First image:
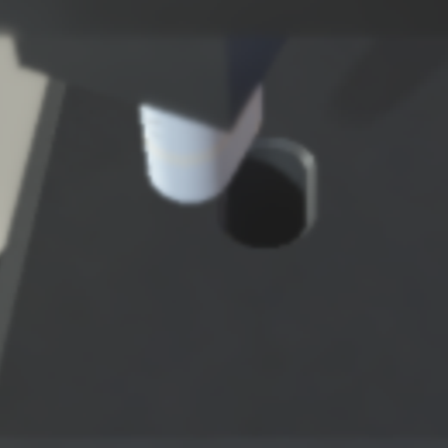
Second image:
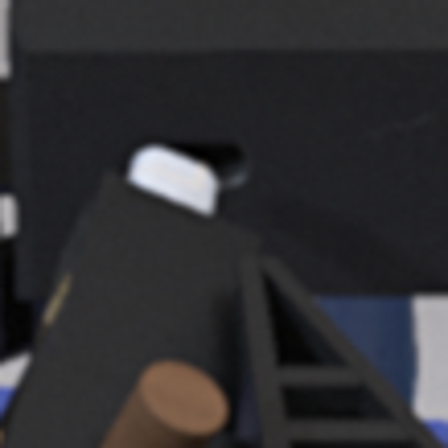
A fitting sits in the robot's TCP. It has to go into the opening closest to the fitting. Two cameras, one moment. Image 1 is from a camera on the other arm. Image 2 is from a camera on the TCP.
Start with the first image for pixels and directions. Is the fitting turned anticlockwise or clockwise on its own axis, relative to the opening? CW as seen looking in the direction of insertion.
Clockwise
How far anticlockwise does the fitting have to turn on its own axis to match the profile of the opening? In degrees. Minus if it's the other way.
22
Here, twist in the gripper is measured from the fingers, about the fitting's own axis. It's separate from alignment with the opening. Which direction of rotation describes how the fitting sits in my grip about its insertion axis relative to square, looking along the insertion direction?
Clockwise
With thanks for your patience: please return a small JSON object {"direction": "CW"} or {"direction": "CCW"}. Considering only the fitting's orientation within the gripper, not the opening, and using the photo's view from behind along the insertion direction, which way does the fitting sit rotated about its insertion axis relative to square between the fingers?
{"direction": "CW"}
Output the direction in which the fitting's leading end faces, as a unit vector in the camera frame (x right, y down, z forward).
[0.00, 0.70, 0.72]
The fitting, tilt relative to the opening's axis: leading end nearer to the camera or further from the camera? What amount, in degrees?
Further, 9°
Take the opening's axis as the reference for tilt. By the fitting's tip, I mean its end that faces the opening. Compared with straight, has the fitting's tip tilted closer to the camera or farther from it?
Farther from the camera.
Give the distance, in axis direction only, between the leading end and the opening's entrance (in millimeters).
5.5 mm
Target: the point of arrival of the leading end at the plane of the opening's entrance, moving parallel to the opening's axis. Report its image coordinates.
(212, 228)
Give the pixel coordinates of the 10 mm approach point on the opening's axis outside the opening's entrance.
(263, 33)
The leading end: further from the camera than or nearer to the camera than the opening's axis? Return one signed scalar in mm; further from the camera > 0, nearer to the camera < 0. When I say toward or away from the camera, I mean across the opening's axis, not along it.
-2.7
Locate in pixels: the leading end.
(207, 146)
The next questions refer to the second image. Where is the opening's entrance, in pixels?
(203, 164)
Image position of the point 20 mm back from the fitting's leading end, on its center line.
(143, 322)
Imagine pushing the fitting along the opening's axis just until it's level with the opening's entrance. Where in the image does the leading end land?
(172, 139)
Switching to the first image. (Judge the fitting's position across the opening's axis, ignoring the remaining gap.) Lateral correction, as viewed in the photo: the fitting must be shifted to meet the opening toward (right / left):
Right
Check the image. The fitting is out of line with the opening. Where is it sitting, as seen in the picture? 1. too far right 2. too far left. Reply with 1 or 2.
2
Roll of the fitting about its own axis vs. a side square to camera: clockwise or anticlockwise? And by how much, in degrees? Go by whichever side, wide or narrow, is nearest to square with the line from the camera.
Clockwise, 28°
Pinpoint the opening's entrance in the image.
(266, 190)
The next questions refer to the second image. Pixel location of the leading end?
(174, 174)
